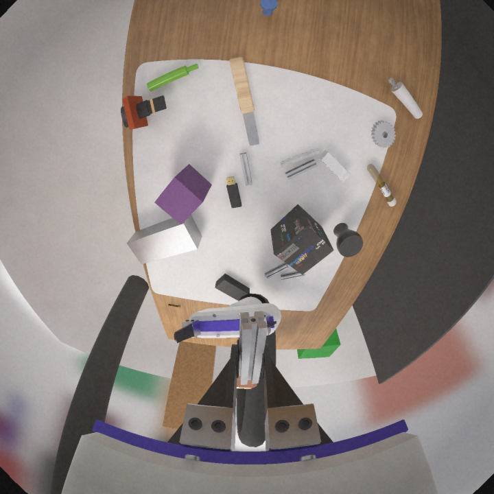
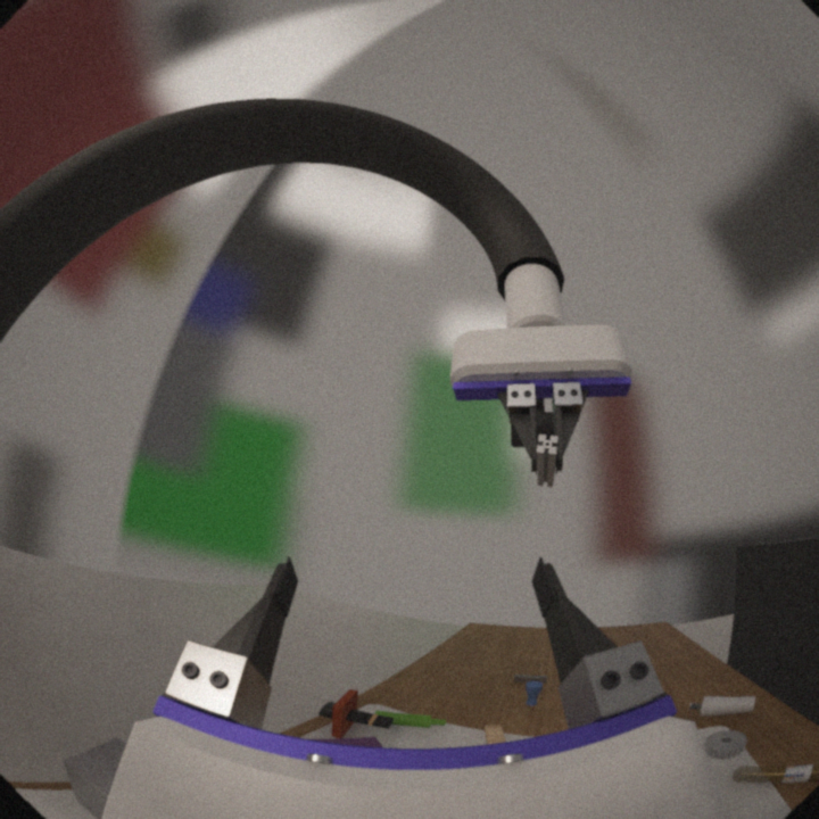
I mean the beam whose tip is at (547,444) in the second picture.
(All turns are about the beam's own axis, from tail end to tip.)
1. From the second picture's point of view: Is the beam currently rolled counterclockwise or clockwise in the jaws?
Clockwise

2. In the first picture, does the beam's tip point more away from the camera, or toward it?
Away

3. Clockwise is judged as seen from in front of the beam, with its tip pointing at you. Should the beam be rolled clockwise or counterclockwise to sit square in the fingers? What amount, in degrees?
Counterclockwise, 9 deg
